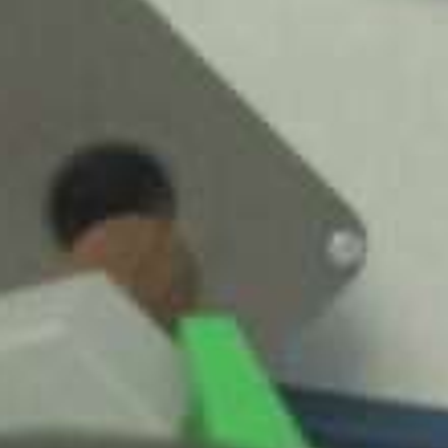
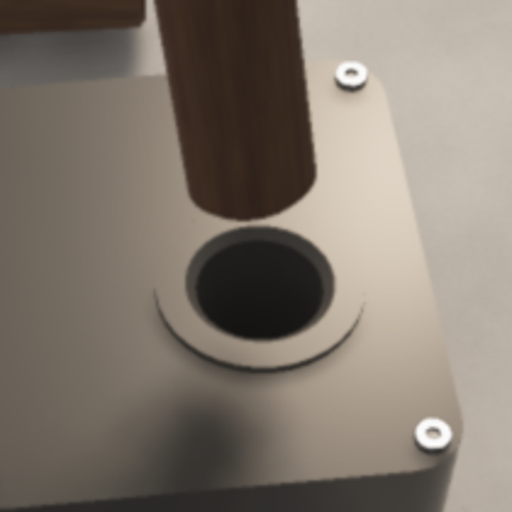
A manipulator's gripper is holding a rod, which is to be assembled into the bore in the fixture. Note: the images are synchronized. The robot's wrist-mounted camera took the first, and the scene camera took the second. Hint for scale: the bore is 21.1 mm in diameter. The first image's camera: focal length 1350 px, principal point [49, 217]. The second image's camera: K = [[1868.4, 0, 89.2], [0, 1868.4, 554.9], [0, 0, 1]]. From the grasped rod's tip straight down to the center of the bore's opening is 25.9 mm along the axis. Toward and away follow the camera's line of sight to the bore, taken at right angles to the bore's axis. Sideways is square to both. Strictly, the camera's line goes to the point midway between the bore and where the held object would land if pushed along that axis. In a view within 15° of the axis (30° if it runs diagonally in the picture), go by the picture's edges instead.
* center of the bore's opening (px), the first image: [115, 212]
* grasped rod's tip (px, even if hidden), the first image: [134, 280]
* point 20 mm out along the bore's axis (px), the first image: [129, 245]
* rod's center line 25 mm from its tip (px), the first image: [108, 325]
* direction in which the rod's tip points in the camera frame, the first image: [0.19, -0.19, 0.96]
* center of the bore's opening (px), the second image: [260, 282]
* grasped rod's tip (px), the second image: [253, 187]
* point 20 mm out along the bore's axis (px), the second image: [266, 199]
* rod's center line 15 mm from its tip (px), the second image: [240, 103]
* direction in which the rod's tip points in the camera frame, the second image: [0.18, 0.67, 0.72]
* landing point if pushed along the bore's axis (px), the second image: [245, 296]
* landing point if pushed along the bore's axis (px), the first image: [114, 234]

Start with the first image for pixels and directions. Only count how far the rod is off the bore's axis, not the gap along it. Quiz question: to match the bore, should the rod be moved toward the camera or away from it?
Toward it

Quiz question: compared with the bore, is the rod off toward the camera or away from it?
Away from it

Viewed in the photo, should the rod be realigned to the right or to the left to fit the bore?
Right

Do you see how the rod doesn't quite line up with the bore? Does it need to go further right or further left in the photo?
It needs to go further right.

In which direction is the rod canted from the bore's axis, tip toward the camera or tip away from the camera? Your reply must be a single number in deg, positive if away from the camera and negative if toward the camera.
+9

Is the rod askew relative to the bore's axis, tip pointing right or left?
right
